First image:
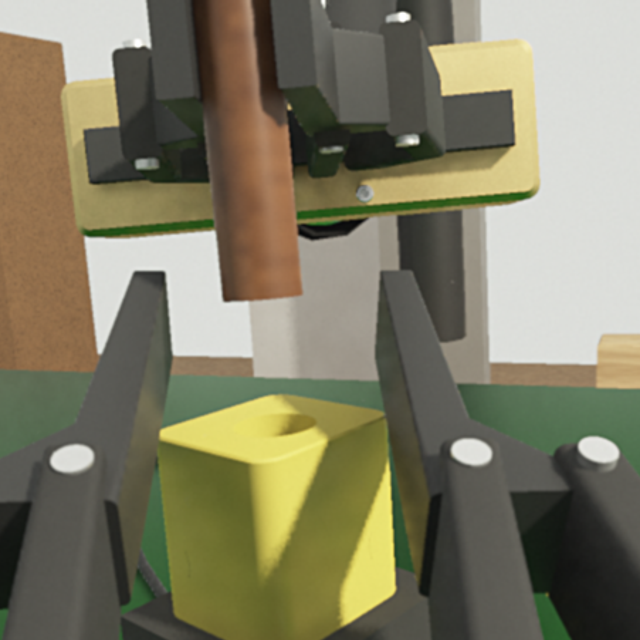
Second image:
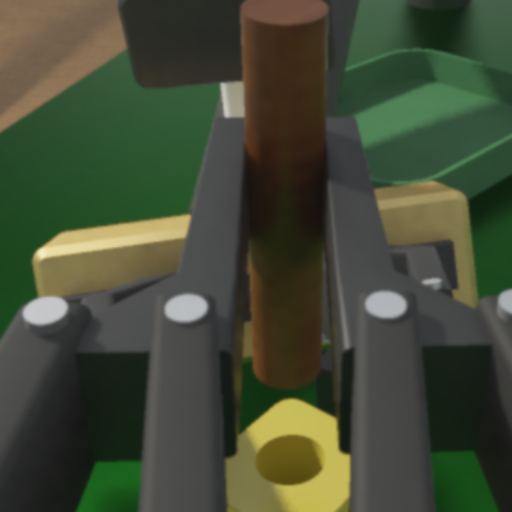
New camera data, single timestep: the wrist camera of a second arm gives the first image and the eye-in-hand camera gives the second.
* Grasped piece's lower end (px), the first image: (262, 298)
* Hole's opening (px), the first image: (275, 424)
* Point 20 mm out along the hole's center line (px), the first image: (265, 300)
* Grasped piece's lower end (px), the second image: (287, 364)
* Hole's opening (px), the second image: (290, 459)
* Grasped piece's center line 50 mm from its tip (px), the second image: (285, 119)
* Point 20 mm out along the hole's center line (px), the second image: (286, 376)
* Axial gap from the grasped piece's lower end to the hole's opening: 21 mm
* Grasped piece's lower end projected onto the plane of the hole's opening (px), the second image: (291, 450)
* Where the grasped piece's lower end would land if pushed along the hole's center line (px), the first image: (272, 429)
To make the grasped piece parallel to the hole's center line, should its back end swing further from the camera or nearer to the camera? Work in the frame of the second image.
Further
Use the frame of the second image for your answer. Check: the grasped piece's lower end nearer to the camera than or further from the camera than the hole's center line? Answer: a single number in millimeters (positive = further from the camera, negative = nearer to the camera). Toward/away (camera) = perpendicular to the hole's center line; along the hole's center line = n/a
2
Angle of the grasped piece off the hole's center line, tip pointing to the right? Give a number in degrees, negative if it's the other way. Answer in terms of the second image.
-2
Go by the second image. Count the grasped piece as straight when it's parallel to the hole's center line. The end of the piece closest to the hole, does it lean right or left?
It leans left.
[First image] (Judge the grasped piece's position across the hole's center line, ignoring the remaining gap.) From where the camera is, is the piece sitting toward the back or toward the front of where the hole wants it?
front
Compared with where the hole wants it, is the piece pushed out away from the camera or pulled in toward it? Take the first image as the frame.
Pulled in
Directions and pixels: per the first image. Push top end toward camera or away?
toward
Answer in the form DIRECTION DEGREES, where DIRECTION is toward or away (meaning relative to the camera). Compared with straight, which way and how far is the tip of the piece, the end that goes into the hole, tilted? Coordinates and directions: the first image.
toward 5
